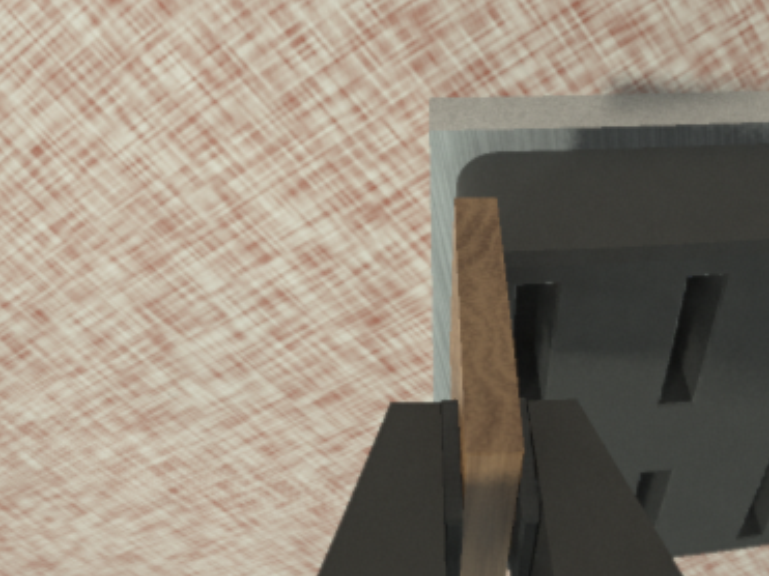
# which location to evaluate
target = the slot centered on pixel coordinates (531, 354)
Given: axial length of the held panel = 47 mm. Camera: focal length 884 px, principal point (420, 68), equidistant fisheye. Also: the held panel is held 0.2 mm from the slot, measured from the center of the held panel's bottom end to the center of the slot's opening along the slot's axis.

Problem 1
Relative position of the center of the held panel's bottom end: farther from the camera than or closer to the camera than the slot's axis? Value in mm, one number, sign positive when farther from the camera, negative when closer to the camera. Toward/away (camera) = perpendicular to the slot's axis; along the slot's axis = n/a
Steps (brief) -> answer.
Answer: Leading end at (471, 278), slot at (531, 354)
Gap along the axis ≈ 0.2 mm
Pushed straight in, it lands at (471, 277)
Its miss has a component of 83.9 px closer to the camera
Scale that way ≈ 4.26 px/mm
Offset = 83.9 / 4.26 = 19.7 mm
=> -19.7
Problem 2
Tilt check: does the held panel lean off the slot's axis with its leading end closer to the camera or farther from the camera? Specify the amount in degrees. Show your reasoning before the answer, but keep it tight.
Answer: If it were straight, the held panel would be seen about 42° from end-on
It's seen about 42° from end-on
Its rear end leans 42 - 42 = 0°
=> 0°
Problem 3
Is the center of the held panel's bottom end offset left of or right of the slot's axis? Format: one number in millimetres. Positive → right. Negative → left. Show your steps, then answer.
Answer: Leading end at (471, 278), slot at (531, 354)
Gap along the axis ≈ 0.2 mm
Pushed straight in, it lands at (471, 277)
Its miss has a component of 51.2 px left
Scale that way ≈ 6.03 px/mm
Offset = 51.2 / 6.03 = 8.5 mm
=> -8.5
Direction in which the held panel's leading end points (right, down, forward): [0.00, -0.47, 0.88]
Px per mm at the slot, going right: 5.8
